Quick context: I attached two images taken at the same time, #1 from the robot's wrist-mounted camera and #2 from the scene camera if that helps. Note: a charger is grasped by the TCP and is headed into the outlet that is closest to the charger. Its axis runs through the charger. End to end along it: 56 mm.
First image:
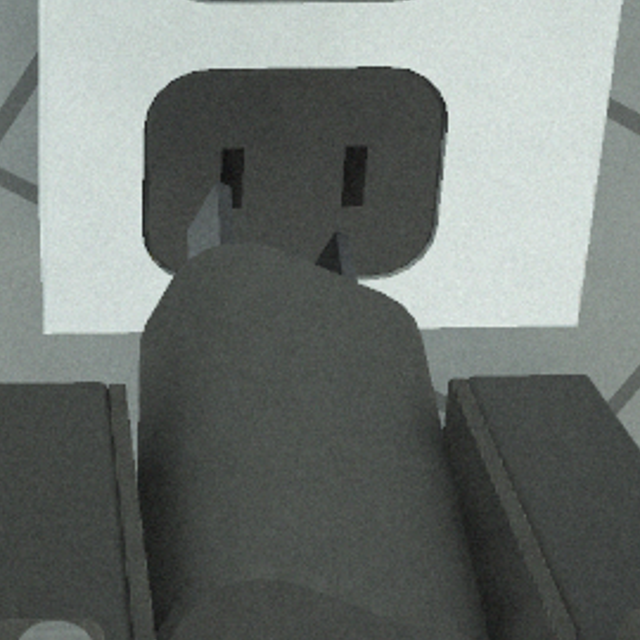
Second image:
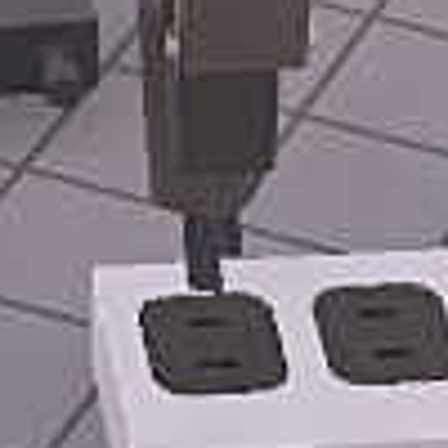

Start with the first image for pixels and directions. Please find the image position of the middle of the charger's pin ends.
(268, 231)

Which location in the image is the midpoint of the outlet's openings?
(293, 177)

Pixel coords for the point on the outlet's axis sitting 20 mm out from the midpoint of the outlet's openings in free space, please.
(328, 281)

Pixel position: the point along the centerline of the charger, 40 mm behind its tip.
(297, 529)

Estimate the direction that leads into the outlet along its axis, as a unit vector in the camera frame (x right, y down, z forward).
[-0.02, -0.38, 0.92]

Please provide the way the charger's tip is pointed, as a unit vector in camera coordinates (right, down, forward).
[0.07, -0.44, 0.90]

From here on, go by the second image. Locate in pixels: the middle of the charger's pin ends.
(215, 272)

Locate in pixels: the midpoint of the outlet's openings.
(213, 342)

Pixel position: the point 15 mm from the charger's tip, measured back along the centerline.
(210, 197)

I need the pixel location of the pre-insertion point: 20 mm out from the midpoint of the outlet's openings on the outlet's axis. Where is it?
(215, 249)

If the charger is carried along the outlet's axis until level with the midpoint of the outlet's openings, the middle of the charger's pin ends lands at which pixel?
(213, 328)

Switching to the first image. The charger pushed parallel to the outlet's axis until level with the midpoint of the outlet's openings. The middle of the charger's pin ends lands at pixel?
(250, 171)

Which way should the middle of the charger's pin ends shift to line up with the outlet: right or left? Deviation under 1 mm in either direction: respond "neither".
Right

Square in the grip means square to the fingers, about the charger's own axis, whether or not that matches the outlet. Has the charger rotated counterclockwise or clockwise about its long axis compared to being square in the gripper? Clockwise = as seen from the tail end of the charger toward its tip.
Clockwise

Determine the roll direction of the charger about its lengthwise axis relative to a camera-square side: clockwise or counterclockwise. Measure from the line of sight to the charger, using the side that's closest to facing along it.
Clockwise

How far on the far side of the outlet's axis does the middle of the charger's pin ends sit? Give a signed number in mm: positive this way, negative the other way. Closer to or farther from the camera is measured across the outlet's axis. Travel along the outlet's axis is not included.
-2

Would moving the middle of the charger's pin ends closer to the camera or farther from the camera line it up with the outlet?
Farther

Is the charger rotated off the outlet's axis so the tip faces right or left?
Right

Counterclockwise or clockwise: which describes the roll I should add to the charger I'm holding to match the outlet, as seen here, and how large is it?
Counterclockwise, 24.2°.

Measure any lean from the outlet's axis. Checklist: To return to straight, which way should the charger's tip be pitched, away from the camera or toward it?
The tip should be pitched 1.8° away from the camera.

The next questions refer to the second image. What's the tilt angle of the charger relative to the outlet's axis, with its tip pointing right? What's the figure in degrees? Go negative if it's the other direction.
+4.3

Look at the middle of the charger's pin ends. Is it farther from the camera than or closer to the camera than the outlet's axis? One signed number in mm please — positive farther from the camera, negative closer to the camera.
+5

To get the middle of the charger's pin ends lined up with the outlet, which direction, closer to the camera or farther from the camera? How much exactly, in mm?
Closer, 5 mm
